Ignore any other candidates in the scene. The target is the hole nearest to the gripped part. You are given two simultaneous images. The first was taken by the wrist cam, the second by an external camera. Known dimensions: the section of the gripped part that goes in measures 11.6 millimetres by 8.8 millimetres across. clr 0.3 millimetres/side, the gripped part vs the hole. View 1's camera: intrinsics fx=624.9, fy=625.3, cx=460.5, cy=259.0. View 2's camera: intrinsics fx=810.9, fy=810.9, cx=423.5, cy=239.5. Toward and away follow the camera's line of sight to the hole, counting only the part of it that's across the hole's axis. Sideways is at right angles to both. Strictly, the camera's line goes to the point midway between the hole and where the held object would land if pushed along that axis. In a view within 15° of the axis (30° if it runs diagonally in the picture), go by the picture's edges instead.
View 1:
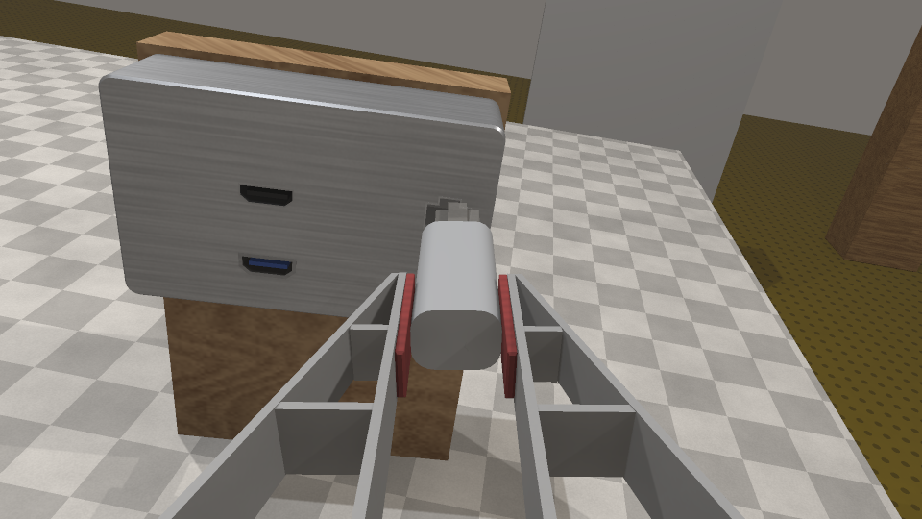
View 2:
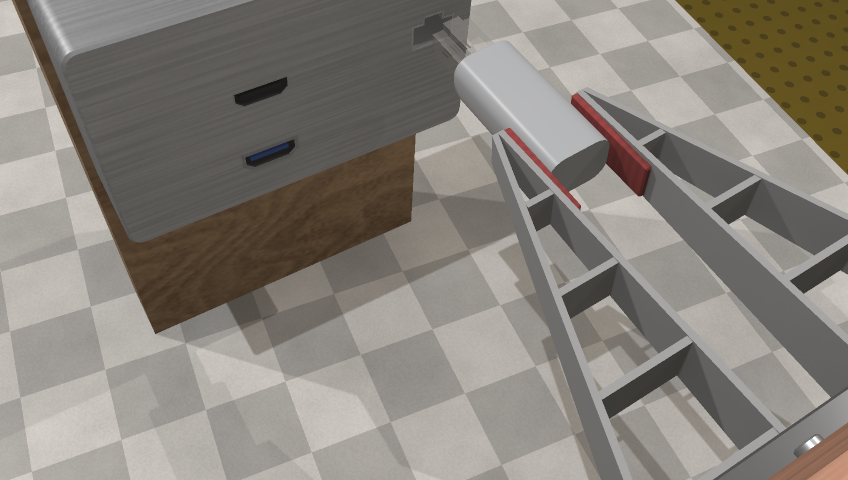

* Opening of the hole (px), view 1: [447, 218]
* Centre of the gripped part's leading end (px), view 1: [457, 220]
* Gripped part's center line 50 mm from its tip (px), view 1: [456, 324]
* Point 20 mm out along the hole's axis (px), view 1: [446, 251]
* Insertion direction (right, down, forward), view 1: [0.00, -0.47, 0.88]
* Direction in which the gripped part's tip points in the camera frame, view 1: [0.00, -0.47, 0.88]
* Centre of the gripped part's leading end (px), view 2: [451, 35]
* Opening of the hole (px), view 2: [432, 32]
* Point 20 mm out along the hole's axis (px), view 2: [472, 76]
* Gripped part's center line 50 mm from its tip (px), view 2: [563, 154]
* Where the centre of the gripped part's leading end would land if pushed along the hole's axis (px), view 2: [440, 24]
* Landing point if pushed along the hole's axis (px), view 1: [457, 213]
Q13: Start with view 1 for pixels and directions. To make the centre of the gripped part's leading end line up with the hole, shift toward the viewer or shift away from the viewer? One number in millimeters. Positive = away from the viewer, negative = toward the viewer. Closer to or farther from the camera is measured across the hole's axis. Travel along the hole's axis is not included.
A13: 1.7
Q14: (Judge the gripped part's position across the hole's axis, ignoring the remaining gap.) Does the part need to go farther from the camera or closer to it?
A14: Farther from the camera, by 1.7 mm.
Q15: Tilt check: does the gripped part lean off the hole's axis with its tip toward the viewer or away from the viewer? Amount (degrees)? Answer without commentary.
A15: 0 deg
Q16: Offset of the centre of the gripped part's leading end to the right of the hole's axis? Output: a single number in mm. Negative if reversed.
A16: 2.7
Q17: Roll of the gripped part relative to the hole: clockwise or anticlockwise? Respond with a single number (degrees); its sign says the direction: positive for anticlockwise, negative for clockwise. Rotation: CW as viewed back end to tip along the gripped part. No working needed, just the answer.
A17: 7
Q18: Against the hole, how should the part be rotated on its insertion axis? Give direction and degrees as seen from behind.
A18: Clockwise 7°
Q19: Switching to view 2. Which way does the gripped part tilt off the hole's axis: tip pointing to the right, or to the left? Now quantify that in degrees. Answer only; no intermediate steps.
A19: 0 deg
